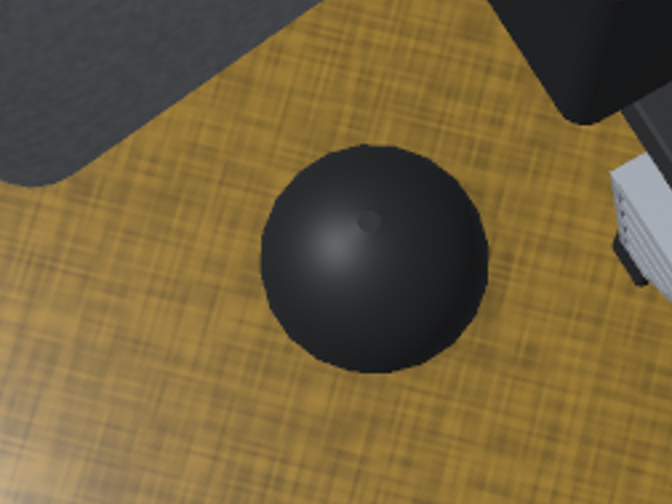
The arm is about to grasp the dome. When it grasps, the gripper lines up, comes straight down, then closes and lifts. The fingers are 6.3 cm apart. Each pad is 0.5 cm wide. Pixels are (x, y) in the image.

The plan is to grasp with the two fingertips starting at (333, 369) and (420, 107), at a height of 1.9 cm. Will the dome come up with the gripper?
No.
